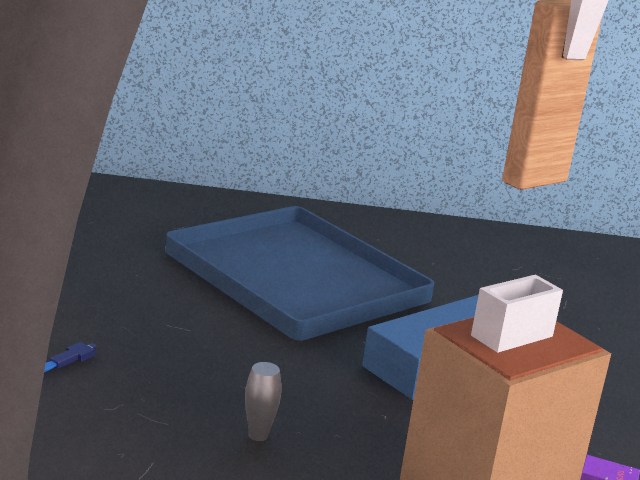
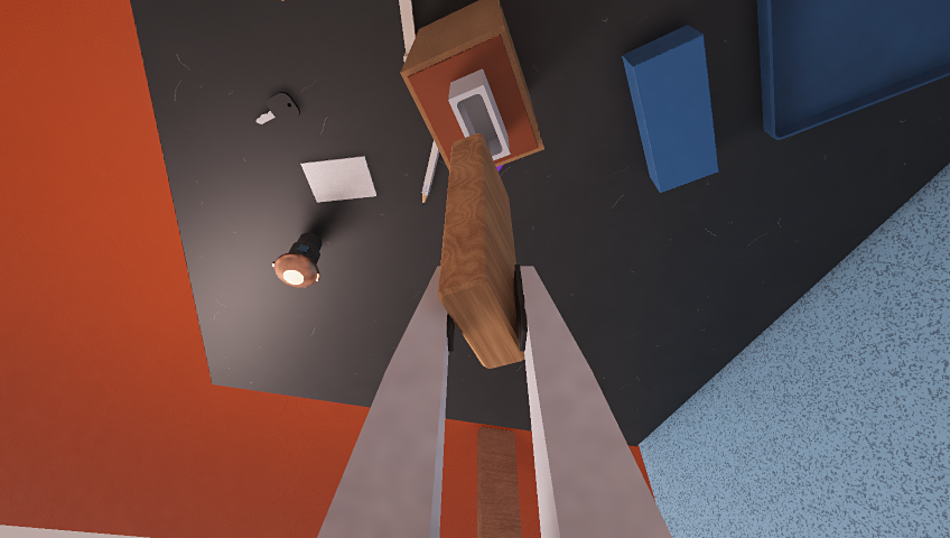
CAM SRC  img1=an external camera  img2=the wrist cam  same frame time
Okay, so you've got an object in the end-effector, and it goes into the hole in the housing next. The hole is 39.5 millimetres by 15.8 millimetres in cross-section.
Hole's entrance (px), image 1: [521, 289]
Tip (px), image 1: [534, 181]
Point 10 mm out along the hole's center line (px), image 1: [525, 273]
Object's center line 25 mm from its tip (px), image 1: [543, 138]
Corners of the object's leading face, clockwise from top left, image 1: [502, 181], [548, 173], [565, 181], [519, 190]
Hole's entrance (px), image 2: [480, 128]
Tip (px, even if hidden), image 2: [481, 172]
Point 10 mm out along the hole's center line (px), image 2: [480, 135]
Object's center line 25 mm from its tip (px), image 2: [482, 200]
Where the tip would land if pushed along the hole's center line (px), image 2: [480, 118]
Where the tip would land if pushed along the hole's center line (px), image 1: [512, 289]
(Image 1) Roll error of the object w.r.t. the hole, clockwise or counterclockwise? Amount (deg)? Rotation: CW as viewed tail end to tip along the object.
0°
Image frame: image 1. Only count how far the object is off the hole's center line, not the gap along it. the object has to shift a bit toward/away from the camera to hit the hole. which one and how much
away, 2.9 mm
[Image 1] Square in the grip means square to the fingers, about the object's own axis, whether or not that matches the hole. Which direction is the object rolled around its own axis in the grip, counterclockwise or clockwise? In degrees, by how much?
22° counterclockwise
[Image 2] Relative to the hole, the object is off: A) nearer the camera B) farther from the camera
A
